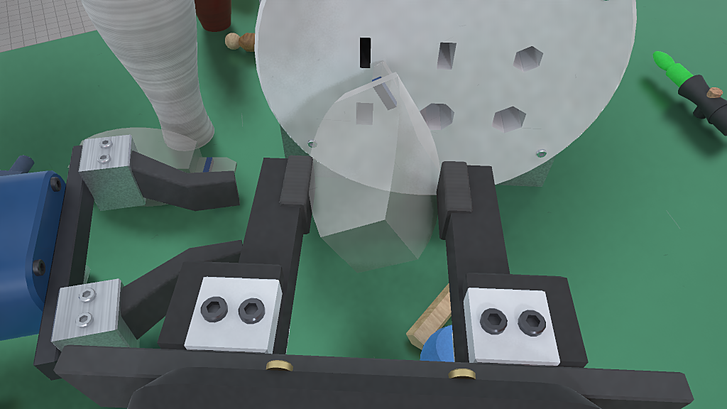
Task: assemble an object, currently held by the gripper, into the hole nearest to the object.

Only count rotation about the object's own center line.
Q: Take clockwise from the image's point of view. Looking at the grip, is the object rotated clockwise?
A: no

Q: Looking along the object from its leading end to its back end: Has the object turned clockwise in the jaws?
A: yes

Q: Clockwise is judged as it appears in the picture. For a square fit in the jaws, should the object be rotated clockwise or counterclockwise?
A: clockwise

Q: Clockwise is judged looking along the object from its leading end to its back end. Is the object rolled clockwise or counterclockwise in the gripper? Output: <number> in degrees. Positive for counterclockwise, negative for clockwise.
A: -30
